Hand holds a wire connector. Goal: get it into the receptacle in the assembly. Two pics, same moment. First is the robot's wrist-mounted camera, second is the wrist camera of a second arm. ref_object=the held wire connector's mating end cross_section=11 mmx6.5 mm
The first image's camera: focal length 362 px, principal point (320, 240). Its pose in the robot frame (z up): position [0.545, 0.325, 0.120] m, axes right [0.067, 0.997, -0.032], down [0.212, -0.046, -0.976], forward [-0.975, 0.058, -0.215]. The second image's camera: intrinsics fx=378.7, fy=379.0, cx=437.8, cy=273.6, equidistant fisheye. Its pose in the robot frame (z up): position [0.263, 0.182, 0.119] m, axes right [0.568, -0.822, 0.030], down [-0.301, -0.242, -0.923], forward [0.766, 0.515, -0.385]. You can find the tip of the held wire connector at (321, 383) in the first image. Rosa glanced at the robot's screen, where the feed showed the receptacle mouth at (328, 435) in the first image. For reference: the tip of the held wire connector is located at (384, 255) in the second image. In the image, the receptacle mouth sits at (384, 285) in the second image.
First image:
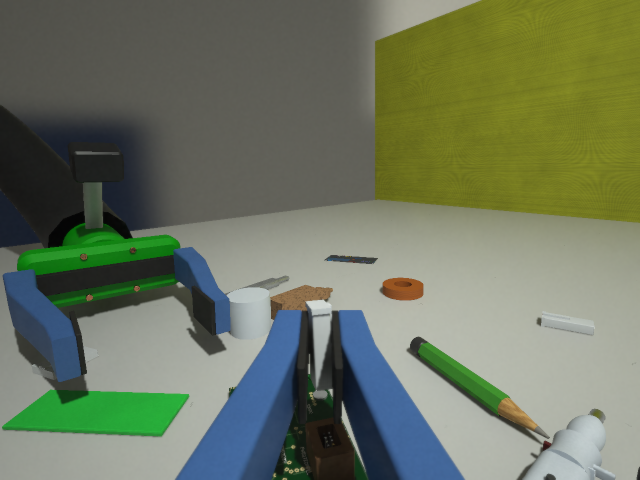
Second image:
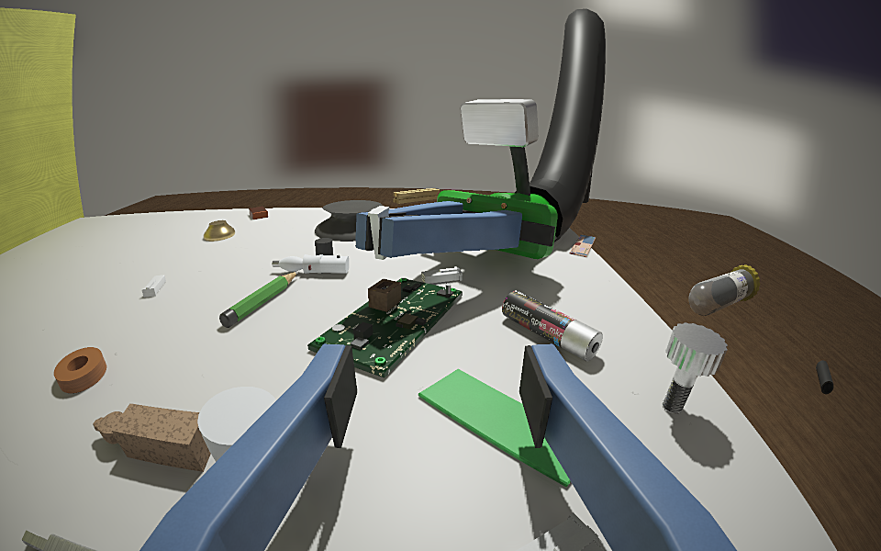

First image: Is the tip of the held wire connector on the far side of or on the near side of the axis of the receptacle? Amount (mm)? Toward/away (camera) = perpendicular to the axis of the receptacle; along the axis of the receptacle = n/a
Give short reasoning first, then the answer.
The first image: bottom at (321, 383), receptacle at (328, 435)
The second image: bottom at (384, 255), receptacle at (384, 285)
Let g be the gap along the axis, d the offset away from the first image's camera, and s the offset to the right in the first image
s ≈ -2.0 mm
In the first image it looks 17.1 mm out along the axis: 0.76 g + 0.65 d + 0.01 s = 17.1
In the second image it looks 18.2 mm out along the axis: 0.91 g - 0.29 d + 0.3 s = 18.2
Solving: g = 21.2 mm, d = 1.6 mm
Final answer: 1.6 mm to the far side

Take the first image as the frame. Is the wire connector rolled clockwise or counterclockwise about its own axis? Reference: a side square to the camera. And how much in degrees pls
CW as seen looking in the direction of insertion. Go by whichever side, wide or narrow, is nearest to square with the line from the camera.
11° counterclockwise

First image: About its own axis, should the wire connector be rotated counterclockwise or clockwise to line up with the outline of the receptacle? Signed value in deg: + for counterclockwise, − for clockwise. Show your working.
Across its bottom, its midline runs from (313, 384) to (330, 382)
Matched to the receptacle, that would run from (313, 384) to (329, 382)
So it's rolled about 1° clockwise
Final answer: 1

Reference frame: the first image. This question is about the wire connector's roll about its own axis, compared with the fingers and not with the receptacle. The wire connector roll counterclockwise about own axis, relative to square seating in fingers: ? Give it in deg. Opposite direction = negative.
12

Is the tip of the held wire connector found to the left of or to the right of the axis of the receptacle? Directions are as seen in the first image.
Left

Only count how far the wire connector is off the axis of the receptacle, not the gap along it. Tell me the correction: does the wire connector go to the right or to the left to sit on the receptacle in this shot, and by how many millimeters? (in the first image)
To the right, 2.0 millimeters

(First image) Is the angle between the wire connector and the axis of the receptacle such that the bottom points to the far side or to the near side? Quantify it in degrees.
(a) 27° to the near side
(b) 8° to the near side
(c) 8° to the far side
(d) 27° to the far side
b

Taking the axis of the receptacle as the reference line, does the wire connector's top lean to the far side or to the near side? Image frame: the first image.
Far side
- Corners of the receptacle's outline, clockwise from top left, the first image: (316, 427), (333, 423), (341, 444), (323, 448)
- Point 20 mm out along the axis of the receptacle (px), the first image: (327, 388)
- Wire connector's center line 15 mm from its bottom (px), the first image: (319, 344)
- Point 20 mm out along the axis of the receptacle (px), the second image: (383, 256)
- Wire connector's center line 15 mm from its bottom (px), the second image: (381, 233)
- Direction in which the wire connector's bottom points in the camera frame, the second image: [0.04, 0.87, 0.49]
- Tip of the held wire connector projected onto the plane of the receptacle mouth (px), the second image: (384, 287)
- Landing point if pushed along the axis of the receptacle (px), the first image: (323, 432)
